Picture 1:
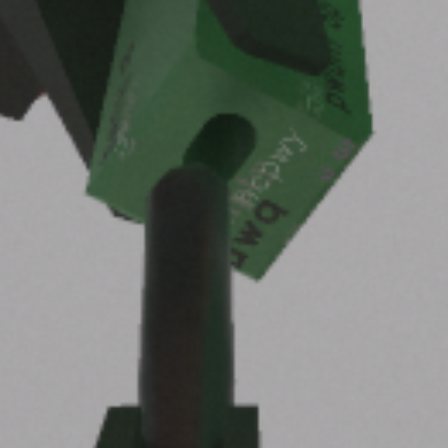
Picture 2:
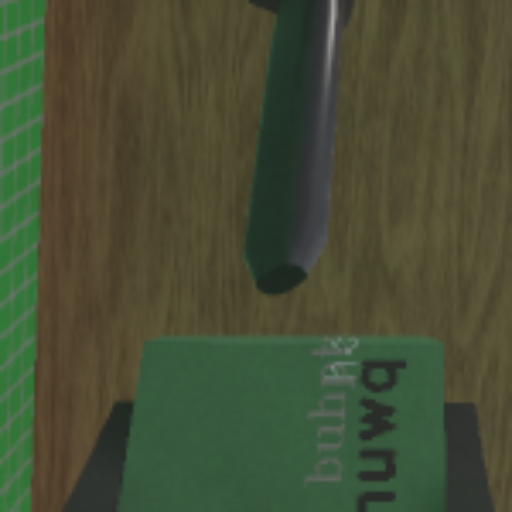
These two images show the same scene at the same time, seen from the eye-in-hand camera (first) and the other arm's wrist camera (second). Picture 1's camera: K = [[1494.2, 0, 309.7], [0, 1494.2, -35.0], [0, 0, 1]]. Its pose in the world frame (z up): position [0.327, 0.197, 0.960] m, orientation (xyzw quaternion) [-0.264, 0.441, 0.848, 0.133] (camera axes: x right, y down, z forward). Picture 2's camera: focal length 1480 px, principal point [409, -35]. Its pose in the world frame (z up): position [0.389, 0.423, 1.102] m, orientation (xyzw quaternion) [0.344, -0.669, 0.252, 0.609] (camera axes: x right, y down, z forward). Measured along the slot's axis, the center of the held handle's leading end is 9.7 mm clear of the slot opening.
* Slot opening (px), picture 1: [220, 149]
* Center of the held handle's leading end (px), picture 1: [188, 176]
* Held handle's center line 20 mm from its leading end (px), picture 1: [187, 284]
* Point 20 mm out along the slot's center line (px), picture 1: [213, 242]
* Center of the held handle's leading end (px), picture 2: [281, 279]
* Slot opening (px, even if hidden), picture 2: [278, 386]
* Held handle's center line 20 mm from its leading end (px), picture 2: [296, 134]
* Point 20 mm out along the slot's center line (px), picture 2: [291, 220]
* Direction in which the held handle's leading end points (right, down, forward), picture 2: [-0.02, 0.66, -0.75]
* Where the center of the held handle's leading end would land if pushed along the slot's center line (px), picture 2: [274, 365]
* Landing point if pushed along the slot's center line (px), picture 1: [192, 134]

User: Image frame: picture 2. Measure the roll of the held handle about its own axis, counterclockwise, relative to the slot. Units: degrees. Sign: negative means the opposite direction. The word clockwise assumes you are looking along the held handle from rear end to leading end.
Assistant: -43

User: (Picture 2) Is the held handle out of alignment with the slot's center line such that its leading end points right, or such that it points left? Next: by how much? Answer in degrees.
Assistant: 1 deg left

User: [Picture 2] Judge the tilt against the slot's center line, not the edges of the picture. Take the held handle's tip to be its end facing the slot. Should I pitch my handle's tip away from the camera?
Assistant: Yes.

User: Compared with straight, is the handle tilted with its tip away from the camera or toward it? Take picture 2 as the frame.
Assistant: It's tilted with its tip toward the camera.

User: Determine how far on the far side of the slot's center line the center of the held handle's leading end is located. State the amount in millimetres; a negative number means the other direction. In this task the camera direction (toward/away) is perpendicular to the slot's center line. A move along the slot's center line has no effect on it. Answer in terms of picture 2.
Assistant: -4

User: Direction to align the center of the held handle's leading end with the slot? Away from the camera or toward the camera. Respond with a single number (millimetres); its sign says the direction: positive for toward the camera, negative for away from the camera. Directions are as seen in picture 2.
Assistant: -4

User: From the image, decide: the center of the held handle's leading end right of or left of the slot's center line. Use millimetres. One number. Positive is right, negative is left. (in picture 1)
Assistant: -4

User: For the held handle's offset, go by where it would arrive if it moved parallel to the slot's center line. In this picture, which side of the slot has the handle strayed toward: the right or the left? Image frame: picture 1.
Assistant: It has strayed toward the left.

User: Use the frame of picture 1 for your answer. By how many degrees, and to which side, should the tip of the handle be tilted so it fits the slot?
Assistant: 3° to the right
